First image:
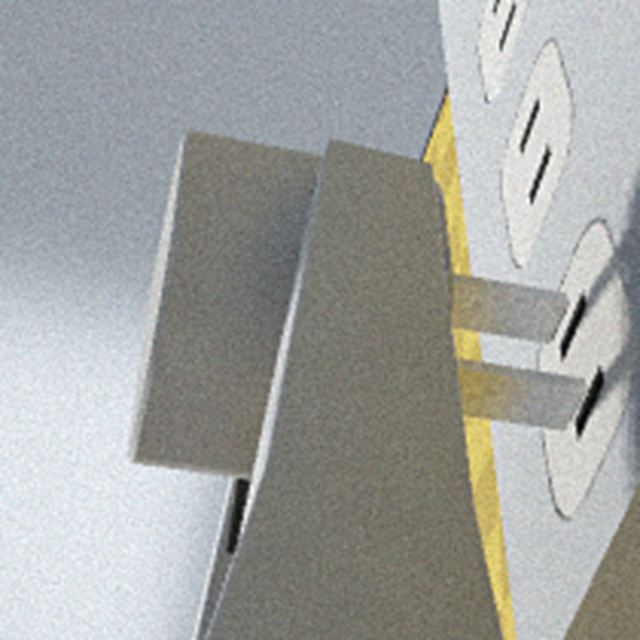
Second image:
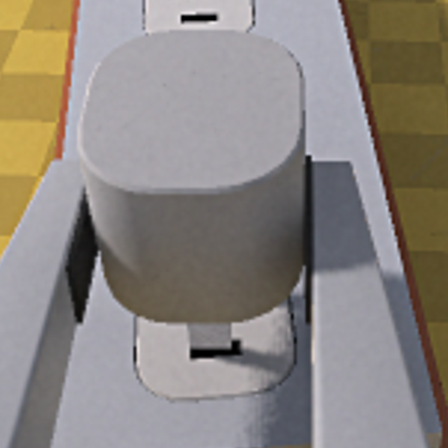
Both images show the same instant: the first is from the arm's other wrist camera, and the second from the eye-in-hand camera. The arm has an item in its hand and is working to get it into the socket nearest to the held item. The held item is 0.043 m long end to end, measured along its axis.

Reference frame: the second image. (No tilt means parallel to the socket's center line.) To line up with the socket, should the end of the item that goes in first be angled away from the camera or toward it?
toward
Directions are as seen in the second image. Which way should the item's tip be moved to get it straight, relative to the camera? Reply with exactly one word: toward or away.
toward
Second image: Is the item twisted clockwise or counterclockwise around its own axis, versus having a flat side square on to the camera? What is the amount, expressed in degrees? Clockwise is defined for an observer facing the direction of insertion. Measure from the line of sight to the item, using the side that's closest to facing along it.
8.0° clockwise
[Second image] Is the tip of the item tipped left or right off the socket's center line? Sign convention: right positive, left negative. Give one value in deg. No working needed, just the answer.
0.5
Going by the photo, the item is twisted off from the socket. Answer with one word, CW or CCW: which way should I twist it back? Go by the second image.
CCW
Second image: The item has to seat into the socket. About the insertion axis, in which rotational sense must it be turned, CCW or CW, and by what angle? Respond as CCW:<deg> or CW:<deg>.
CCW:5.8
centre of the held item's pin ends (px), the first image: [568, 360]
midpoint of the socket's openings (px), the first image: [580, 363]
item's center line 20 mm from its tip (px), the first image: [382, 330]
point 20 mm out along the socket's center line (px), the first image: [395, 326]
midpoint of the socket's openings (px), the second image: [214, 316]
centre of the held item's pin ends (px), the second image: [213, 310]
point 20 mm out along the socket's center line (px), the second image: [206, 226]
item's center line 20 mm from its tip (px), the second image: [205, 223]
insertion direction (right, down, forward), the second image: [0.00, 0.75, 0.66]
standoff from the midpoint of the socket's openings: 1.3 mm
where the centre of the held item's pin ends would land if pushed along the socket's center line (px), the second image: [214, 316]
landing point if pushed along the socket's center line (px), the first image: [580, 363]
